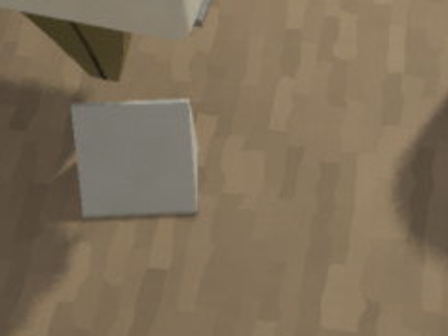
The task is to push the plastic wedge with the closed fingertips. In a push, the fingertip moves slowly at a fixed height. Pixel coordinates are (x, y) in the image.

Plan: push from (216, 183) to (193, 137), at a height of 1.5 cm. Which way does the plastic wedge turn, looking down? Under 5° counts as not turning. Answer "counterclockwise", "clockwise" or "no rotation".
counterclockwise
